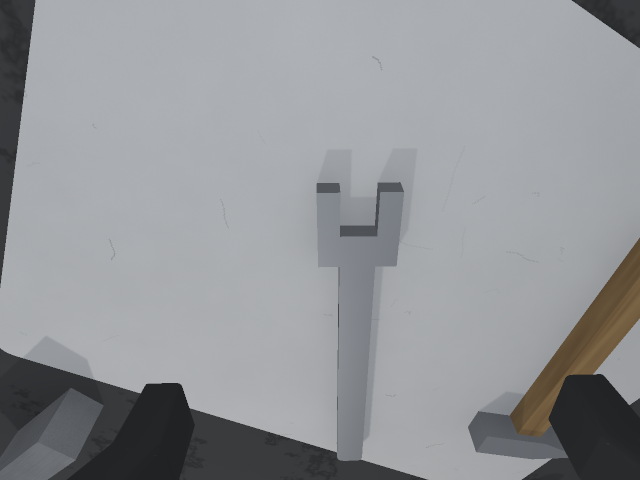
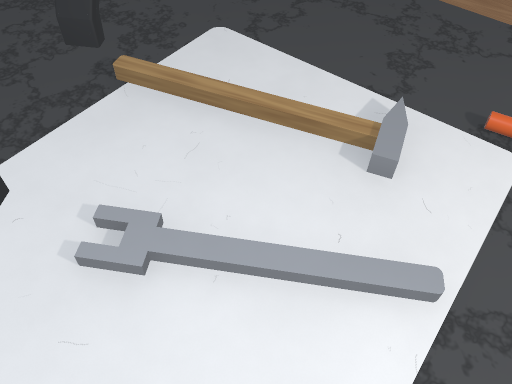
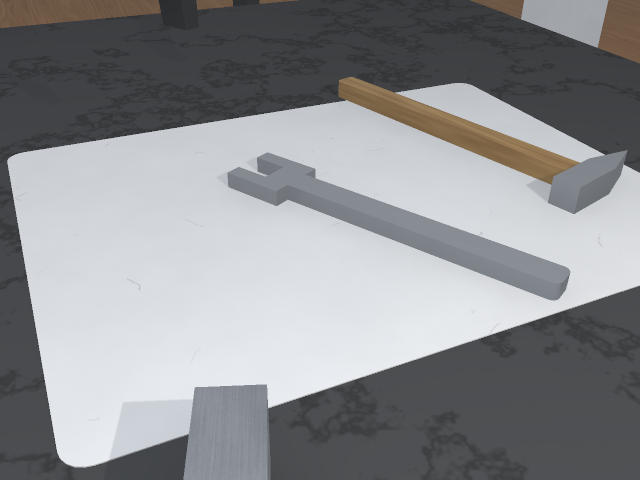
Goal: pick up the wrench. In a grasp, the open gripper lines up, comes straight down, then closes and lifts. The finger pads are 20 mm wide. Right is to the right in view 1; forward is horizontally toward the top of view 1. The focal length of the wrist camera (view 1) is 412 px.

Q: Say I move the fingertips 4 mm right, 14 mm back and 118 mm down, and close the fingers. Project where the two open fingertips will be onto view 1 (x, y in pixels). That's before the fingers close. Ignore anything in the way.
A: (261, 231) and (450, 225)

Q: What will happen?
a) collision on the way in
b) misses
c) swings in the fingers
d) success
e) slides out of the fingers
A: c
